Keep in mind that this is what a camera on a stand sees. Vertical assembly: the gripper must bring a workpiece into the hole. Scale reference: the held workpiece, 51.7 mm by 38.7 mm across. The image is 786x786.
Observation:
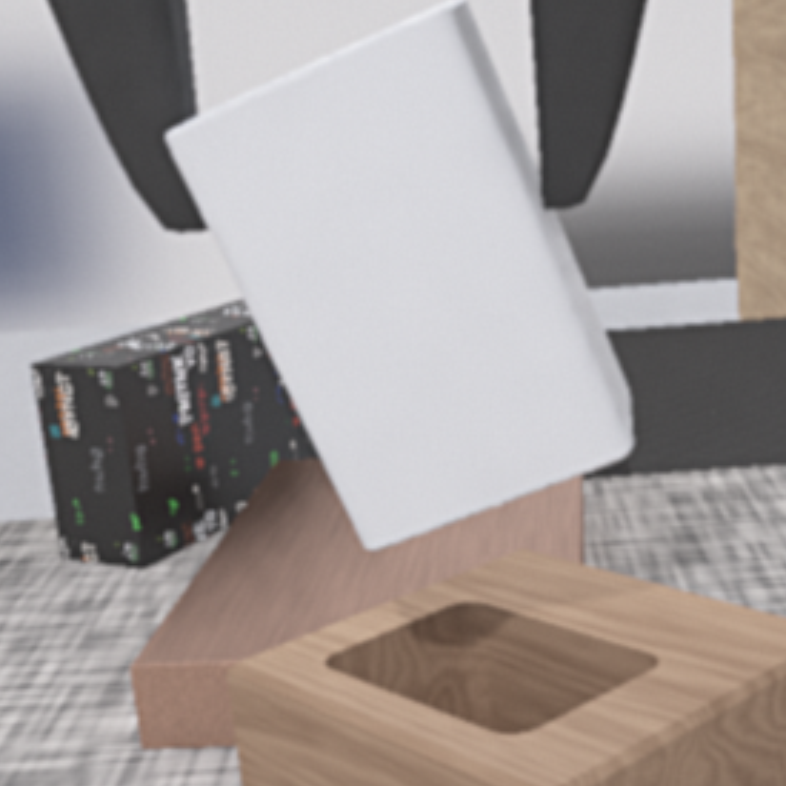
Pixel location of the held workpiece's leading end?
(502, 469)
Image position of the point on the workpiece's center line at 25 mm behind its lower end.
(449, 350)
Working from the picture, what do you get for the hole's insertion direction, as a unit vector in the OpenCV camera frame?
[0.07, 0.96, 0.29]
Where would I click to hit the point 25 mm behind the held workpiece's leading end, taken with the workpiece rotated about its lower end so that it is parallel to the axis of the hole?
(493, 338)
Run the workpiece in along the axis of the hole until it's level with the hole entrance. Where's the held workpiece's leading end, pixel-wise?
(515, 654)
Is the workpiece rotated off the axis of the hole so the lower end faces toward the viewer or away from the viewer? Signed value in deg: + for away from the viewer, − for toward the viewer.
+2
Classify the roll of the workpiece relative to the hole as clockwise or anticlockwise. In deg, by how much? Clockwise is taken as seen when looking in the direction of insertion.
41 degrees anticlockwise
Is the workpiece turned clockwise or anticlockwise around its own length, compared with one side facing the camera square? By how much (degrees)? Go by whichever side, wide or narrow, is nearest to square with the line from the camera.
11 degrees clockwise
